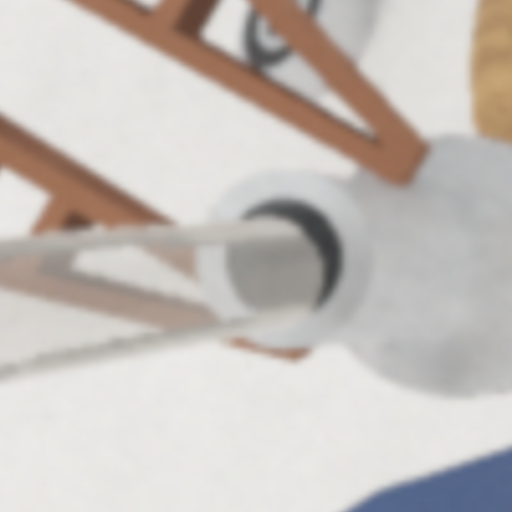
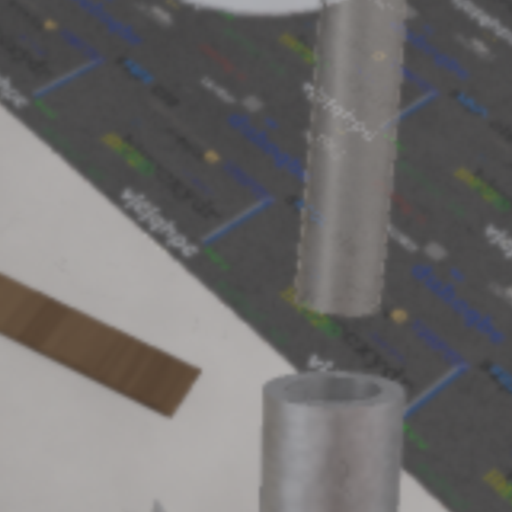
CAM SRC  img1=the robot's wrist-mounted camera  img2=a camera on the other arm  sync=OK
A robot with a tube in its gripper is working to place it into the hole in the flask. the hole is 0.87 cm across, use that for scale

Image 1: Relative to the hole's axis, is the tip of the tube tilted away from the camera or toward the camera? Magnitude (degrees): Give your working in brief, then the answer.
If it were straight, the tube would be seen about 17° from end-on
It's seen about 21° from end-on
Its rear end leans 21 - 17 = 4° away from the camera, so its tip points toward the camera
Answer: toward, 4 degrees
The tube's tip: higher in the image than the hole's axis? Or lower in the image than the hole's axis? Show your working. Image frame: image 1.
Tip at [268, 274], hole at [283, 258]
Gap along the axis ≈ 7.2 mm
Pushed straight in, it lands at [298, 275]
Its miss has a component of 16.1 px down in the image
Scale that way ≈ 14.17 px/mm
Offset = 16.1 / 14.17 = 1.1 mm
Answer: lower
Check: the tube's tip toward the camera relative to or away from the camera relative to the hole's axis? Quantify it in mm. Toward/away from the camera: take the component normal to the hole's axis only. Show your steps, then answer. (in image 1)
Image 1: tip at [268, 274], hole at [283, 258]
Image 2: tip at [336, 306], hole at [333, 388]
Let g be the gap along the axis, d the offset away from image 1's camera, and s the offset downward in image 1
s ≈ 1.1 mm
In image 1 it looks 1.0 mm out along the axis: 0.29 g + 0.96 d - 0.01 s = 1.0
In image 2 it looks 7.3 mm out along the axis: 0.97 g - 0.19 d + 0.17 s = 7.3
Solving: g = 7.1 mm, d = -1.1 mm
Answer: toward, 1.1 mm
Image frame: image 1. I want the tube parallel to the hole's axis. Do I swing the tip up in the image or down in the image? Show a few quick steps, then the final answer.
Tip at [268, 274]
30 mm back along its center line: [78, 299]
If it were straight, that would be at [108, 270]
The difference has a component of 30.0 px down in the image
At about 17.8 px/mm, that's 30.0 / 17.8 = 1.7 mm
Its rear end leans asin(1.7 / 30) = 3° that way, so its tip points up in the image
Answer: down
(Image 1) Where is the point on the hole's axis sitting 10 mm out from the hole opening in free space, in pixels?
[239, 256]
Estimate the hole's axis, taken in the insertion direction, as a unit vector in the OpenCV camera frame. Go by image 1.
[0.46, 0.05, 0.88]
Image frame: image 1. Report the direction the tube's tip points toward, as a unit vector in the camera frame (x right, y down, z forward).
[0.52, 0.00, 0.86]
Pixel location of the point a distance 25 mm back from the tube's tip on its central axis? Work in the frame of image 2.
[361, 24]
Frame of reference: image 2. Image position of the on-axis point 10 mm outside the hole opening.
[336, 277]
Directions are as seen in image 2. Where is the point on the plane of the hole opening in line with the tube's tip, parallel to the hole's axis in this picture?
[334, 384]
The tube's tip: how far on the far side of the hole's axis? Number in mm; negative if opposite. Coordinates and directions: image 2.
1.6
